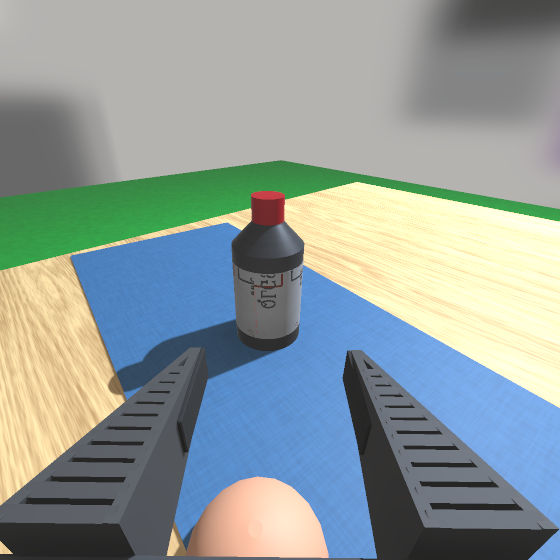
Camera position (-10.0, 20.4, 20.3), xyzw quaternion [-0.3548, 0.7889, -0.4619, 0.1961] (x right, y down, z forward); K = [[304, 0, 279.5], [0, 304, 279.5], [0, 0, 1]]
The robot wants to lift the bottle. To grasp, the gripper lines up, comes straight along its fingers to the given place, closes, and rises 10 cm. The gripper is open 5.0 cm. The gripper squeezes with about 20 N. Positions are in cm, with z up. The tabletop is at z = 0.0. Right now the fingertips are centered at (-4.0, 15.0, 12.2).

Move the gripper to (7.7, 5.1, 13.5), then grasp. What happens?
The fingers miss it, and close on air.

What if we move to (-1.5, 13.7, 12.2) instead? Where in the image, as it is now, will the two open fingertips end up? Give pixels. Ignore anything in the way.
(204, 316) and (317, 318)

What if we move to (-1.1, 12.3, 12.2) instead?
(224, 301) and (329, 303)

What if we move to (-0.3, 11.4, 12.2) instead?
(232, 289) and (330, 291)

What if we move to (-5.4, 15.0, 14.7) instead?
(222, 326) and (393, 329)

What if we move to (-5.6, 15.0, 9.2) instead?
(237, 444) and (369, 446)

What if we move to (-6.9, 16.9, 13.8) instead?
(193, 422) and (402, 425)
